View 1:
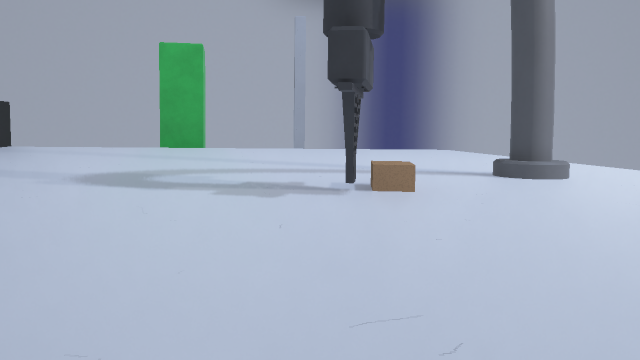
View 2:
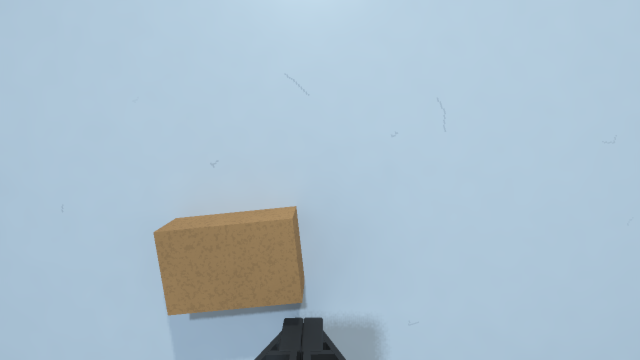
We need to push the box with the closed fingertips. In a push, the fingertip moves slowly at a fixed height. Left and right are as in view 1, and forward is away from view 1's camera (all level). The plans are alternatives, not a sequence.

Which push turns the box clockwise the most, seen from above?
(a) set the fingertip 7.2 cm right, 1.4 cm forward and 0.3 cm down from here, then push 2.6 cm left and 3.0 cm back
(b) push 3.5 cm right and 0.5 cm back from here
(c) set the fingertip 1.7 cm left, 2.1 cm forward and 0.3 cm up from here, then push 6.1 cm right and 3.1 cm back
(a)

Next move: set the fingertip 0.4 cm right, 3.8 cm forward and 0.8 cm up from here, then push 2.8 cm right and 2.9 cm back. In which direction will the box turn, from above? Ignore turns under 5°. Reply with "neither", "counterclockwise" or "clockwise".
counterclockwise

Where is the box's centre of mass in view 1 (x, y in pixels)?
[391, 175]

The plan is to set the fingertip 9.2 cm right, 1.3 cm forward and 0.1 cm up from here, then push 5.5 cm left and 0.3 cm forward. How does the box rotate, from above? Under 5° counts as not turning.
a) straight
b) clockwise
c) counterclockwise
b

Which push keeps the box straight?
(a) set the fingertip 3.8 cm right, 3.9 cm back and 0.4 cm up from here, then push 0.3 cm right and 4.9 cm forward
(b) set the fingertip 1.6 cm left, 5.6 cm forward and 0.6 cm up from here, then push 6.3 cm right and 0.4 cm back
(a)

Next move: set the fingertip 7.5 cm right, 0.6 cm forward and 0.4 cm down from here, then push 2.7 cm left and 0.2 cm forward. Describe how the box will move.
It slides, and turns clockwise by about 15° (seen from above).
